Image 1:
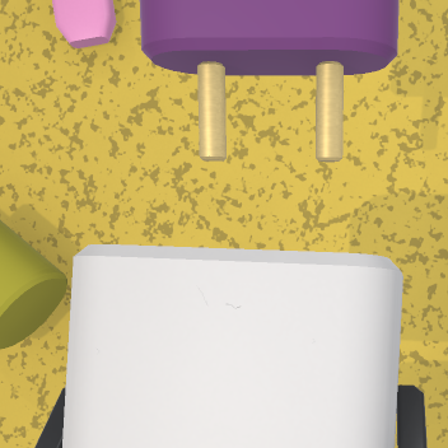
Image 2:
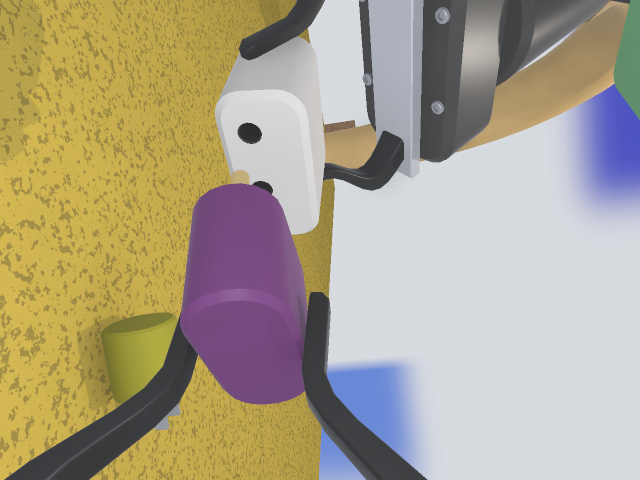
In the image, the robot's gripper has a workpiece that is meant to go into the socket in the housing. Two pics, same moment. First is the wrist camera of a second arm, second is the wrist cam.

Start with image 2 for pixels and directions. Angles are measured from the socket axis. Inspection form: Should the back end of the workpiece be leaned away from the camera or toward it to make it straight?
The back end should be leaned 3° away from the camera.

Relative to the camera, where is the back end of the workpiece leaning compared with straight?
Toward the camera

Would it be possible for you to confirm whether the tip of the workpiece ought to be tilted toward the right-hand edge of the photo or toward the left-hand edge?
It ought to be tilted toward the right-hand edge.

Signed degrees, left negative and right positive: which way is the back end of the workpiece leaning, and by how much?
+10°

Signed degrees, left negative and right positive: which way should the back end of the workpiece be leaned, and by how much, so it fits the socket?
-10°

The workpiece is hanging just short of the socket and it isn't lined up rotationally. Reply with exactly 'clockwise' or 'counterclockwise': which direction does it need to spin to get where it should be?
clockwise

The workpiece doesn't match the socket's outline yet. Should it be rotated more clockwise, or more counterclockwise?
It should be rotated more clockwise.

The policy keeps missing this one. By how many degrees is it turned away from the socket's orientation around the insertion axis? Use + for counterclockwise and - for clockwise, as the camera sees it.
6°

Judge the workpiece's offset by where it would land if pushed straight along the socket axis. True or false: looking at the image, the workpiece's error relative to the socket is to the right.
True

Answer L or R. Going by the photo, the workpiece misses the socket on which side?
R

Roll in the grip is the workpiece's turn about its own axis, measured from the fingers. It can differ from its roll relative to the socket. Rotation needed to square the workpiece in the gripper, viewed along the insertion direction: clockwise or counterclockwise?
Clockwise

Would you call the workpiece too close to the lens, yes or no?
No

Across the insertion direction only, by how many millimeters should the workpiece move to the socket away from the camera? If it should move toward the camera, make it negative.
-1.0 mm

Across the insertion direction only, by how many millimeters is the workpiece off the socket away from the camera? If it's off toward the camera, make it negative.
+1.0 mm
